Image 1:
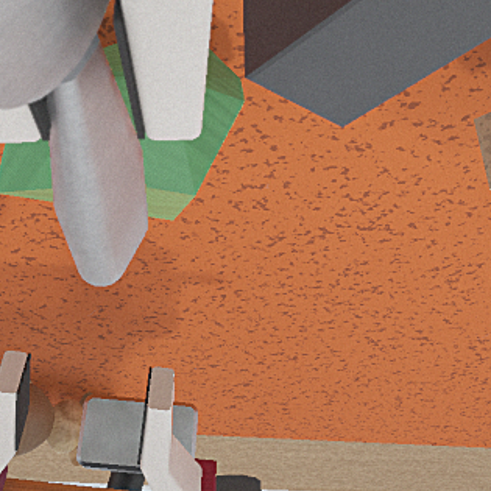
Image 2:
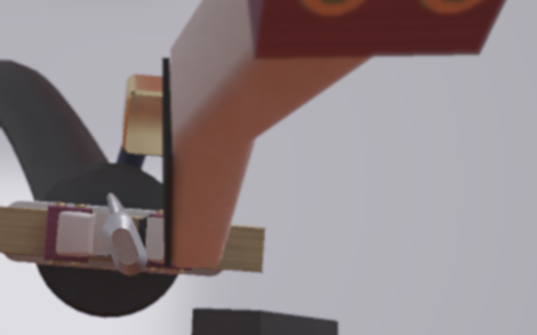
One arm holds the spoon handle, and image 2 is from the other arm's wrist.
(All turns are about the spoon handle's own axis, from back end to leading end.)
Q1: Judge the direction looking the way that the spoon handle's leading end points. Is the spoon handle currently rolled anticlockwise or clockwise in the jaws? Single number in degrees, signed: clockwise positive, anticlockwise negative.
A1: 27
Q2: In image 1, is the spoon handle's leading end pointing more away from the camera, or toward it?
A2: away
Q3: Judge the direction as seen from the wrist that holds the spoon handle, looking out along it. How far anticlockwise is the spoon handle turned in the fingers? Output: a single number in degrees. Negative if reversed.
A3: -27
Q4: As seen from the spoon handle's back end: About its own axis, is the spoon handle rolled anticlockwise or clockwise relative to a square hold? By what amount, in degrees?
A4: clockwise, 27 deg
